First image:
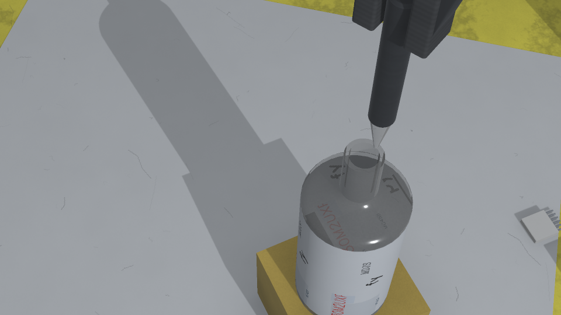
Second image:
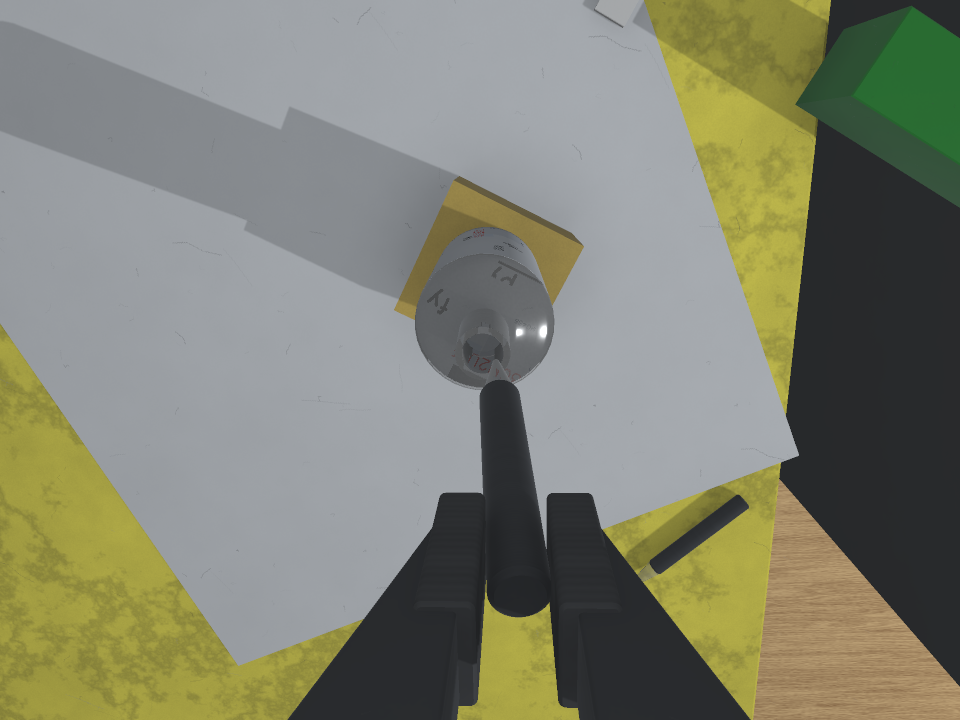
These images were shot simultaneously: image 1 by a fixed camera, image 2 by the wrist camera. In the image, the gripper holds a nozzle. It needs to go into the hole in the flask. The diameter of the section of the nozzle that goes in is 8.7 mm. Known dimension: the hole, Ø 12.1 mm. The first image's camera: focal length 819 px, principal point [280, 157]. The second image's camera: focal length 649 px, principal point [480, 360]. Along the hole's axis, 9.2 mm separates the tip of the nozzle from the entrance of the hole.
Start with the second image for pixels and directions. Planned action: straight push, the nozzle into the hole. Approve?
No. Swing the nozzle's rear end 2 deg left and 5 deg to the near side, pivoting on its tip. Shift the nozzle 4 mm left. Then guide it straight in.
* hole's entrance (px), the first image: [364, 155]
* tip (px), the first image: [375, 146]
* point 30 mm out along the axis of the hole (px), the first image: [372, 109]
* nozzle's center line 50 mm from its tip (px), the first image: [390, 72]
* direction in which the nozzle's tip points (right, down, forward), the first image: [0.01, 0.47, 0.88]
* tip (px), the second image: [495, 361]
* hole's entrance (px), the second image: [482, 353]
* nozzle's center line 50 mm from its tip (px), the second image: [505, 456]
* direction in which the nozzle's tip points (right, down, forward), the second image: [-0.02, -0.39, 0.92]
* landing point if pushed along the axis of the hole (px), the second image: [495, 352]
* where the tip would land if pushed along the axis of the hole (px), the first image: [373, 159]
